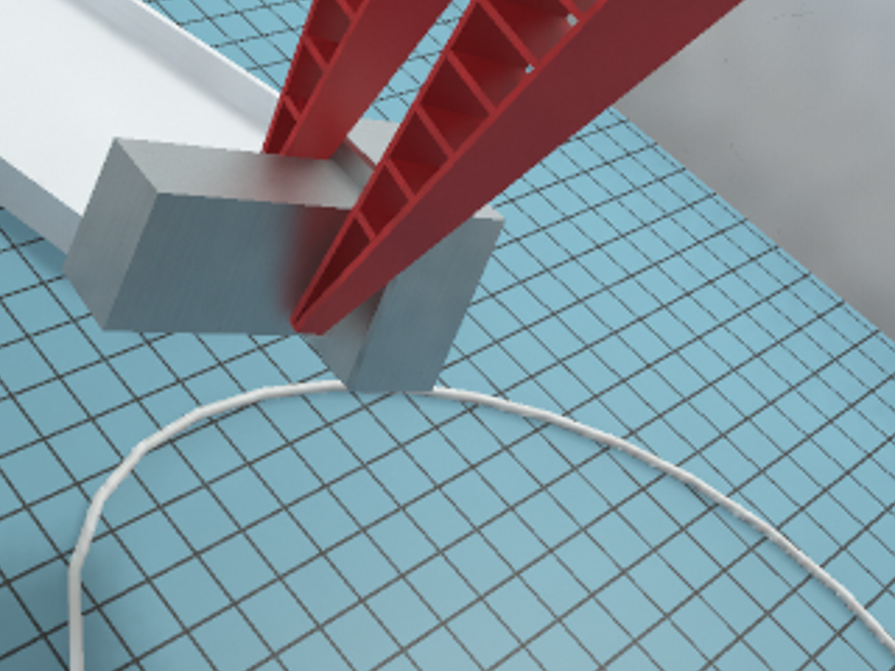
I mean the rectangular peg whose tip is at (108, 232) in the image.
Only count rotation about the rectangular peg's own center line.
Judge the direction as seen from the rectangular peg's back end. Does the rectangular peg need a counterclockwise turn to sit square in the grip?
Yes
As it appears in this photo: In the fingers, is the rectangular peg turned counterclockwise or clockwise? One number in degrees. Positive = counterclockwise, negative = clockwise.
11
